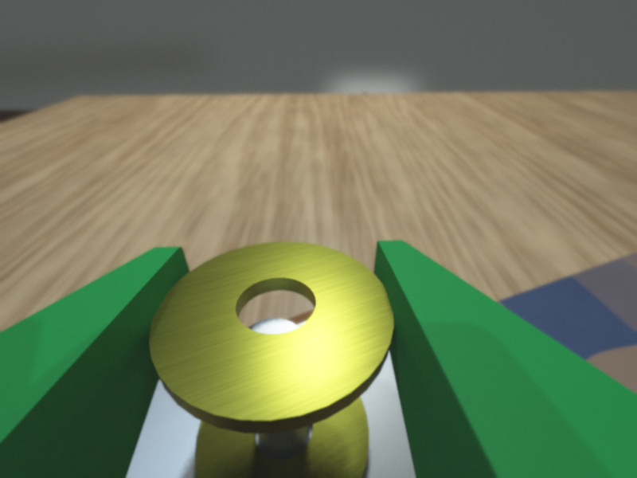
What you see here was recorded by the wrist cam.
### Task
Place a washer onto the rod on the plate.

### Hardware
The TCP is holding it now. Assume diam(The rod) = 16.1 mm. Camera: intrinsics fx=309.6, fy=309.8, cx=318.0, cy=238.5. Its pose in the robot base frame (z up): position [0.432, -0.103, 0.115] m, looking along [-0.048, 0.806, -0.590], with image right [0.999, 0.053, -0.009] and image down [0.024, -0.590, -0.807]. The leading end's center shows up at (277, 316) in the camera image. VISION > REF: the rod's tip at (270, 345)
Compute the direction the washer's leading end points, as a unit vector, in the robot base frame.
[-0.01, -0.08, -1.00]

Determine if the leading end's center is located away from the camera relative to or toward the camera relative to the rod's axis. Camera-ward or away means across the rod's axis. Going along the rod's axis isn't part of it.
Away

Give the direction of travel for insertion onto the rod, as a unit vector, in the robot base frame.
[0.00, 0.00, -1.00]

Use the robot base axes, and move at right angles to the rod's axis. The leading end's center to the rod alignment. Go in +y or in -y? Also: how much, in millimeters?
-y, 4.9 mm

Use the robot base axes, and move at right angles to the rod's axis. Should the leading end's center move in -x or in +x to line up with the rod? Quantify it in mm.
-x, 1.3 mm

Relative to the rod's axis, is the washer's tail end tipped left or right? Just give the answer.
Right

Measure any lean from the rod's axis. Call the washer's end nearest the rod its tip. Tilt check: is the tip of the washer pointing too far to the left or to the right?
left

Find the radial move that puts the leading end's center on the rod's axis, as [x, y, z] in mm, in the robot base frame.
[-1.3, -4.9, 0.0]

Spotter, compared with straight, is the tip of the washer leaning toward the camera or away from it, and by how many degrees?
Toward the camera, 4.2°

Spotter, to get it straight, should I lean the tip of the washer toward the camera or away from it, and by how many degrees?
Away from the camera, 4.2°

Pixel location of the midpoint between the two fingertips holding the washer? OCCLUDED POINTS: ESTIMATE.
(281, 260)

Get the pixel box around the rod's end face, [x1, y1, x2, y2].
[235, 318, 304, 378]

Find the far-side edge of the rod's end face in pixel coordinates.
(266, 318)

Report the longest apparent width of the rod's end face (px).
71 px

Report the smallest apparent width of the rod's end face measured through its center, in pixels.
58 px

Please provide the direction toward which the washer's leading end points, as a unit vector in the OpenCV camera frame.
[-0.01, 0.85, 0.52]

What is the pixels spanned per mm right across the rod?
4.4

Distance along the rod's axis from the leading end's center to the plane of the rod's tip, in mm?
4.7 mm

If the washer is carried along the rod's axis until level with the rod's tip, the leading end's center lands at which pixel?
(279, 328)
